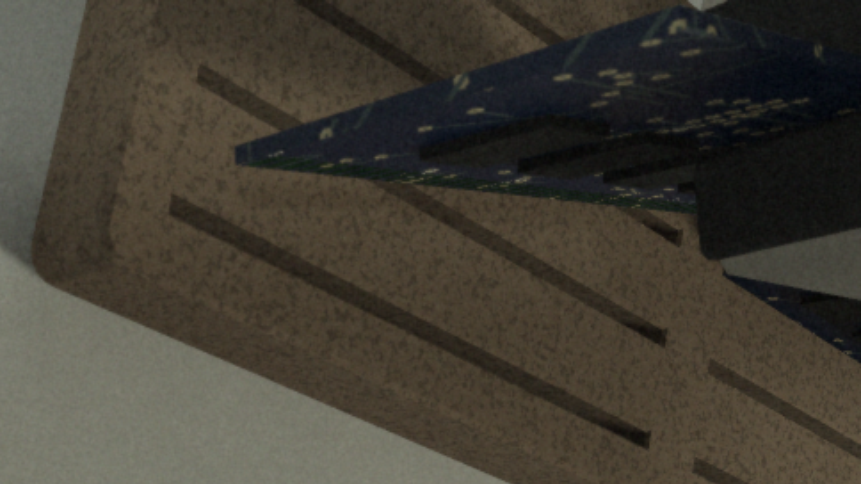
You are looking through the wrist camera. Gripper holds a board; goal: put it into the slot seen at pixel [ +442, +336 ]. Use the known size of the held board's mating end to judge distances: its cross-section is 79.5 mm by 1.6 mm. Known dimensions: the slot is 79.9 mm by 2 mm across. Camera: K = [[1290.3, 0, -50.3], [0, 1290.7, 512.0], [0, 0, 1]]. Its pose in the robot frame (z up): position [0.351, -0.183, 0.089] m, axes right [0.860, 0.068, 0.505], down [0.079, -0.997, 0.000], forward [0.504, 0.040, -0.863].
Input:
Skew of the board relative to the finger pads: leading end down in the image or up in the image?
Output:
up
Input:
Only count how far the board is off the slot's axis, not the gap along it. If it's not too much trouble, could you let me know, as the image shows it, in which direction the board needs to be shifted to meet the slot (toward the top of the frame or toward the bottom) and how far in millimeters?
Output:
Toward the bottom of the frame, 14 mm
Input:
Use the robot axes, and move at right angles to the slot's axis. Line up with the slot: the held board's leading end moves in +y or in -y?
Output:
-y
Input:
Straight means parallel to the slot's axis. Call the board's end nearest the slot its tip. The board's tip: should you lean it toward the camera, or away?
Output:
away
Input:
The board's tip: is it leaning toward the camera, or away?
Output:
toward
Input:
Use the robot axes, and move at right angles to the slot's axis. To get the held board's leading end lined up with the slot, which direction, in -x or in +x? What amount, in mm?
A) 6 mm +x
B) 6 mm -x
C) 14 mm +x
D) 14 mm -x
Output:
A
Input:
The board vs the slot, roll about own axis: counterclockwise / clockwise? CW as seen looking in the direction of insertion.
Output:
counterclockwise
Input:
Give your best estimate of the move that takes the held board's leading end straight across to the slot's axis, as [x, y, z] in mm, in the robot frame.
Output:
[5.6, -13.1, 0.0]
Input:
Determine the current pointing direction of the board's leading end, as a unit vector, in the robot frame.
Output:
[-0.07, -0.01, -1.00]
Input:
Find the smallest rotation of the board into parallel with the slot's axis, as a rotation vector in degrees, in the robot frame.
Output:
[0, -4, 0]
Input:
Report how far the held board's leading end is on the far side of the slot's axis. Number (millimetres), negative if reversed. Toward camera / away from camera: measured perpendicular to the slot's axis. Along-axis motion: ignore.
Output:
-2
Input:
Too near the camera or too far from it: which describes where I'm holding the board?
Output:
Too near the camera.
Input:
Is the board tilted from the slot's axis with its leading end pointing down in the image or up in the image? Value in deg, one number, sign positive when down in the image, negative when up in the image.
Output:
-1
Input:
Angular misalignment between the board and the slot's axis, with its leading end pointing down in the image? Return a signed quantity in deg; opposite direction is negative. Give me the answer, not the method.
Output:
-1
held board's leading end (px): x=508, y=187
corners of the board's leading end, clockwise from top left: x=247, y=148, x=695, y=201, x=696, y=215, x=248, y=167
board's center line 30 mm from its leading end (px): x=844, y=110
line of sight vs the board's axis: 59°
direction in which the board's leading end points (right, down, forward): [-0.56, 0.00, 0.83]
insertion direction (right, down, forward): [-0.51, 0.00, 0.86]
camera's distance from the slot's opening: 15.4 cm
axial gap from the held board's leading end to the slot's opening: 12 mm
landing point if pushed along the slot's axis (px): x=414, y=210
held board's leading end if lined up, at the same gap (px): x=537, y=323
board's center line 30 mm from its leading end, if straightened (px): x=832, y=107
